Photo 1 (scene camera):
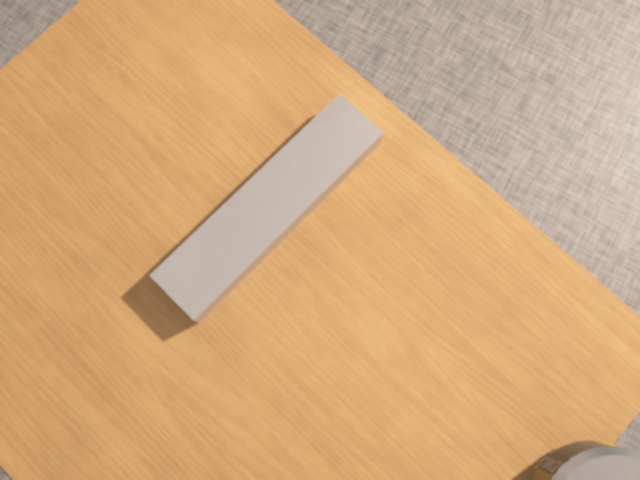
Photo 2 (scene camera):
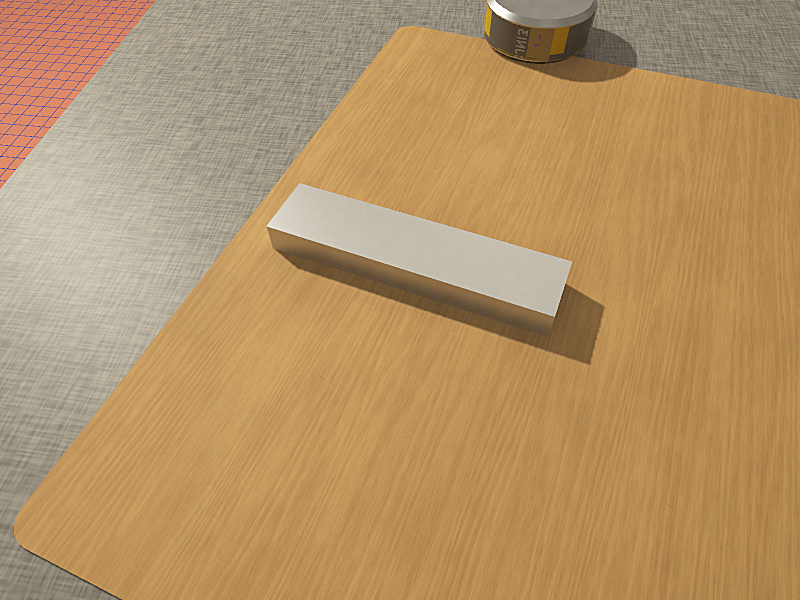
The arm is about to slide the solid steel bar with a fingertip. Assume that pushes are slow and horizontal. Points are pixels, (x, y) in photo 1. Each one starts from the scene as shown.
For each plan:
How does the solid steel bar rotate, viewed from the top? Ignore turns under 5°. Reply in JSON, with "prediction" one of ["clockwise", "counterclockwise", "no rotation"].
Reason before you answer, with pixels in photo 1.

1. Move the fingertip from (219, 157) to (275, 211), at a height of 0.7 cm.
Center of mass: (270, 206)
The line of the push goes through the center of mass.
That leaves almost no lever to turn it.
Answer: {"prediction": "no rotation"}

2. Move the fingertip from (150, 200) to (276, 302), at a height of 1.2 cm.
Center of mass: (270, 206)
Looking along the push, its line passes 4.4 cm right of the center of mass.
Pushing on the right turns it counterclockwise.
Answer: {"prediction": "counterclockwise"}

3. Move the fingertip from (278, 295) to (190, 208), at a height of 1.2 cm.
Center of mass: (270, 206)
Looking along the push, its line passes 3.7 cm left of the center of mass.
Pushing on the left turns it clockwise.
Answer: {"prediction": "clockwise"}

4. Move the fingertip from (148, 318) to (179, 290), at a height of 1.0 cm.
Center of mass: (270, 206)
Looking along the push, its line passes 0.1 cm right of the center of mass.
That leaves almost no lever to turn it.
Answer: {"prediction": "no rotation"}
